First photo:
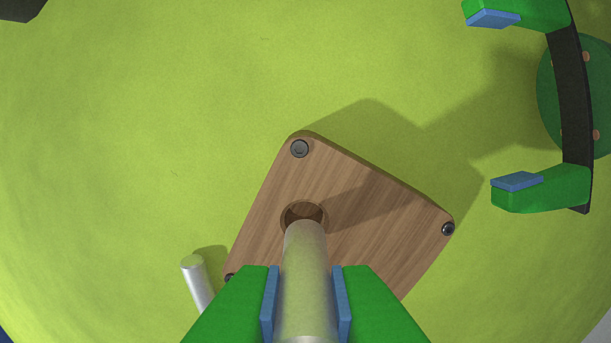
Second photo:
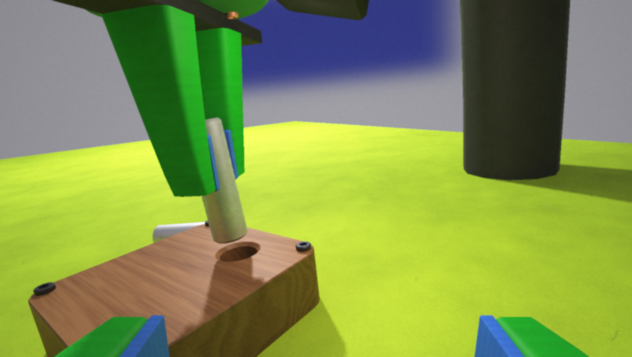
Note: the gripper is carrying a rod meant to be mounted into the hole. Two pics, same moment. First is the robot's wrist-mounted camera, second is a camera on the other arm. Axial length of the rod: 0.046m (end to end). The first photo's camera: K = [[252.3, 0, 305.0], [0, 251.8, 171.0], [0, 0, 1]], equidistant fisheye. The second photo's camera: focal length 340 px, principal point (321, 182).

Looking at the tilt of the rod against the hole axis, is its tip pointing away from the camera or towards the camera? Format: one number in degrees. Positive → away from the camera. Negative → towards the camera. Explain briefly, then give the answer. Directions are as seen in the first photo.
Tip at (305, 234)
30 mm back along its center line: (305, 301)
If it were straight, that would be at (304, 295)
The difference has a component of 6.6 px away from the camera
At about 2.99 px/mm, that's 6.6 / 2.99 = 2.2 mm
Its tail end leans asin(2.2 / 30) = 4° that way, so its tip points towards the camera
So: -4
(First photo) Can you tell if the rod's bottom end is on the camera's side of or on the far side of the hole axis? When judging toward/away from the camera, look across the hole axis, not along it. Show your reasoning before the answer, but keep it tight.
The first photo: tip at (305, 234), hole at (304, 222)
The second photo: tip at (231, 237), hole at (238, 251)
Let g be the gap along the axis, d the offset away from the first photo's camera, and s the offset to the right in the first photo
s ≈ 0.2 mm
In the first photo it looks 4.3 mm out along the axis: 0.44 g + 0.9 d = 4.3
In the second photo it looks 5.8 mm out along the axis: 0.92 g + 0.19 d - 0.35 s = 5.8
Solving: g = 6.0 mm, d = 1.8 mm
So: Far side
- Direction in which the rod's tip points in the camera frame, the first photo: [0.00, -0.32, 0.95]
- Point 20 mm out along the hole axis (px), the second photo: (229, 202)
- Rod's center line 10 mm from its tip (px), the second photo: (225, 213)
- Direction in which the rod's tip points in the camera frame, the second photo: [0.17, 0.96, 0.24]
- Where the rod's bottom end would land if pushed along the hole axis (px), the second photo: (233, 251)
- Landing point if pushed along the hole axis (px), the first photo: (305, 226)
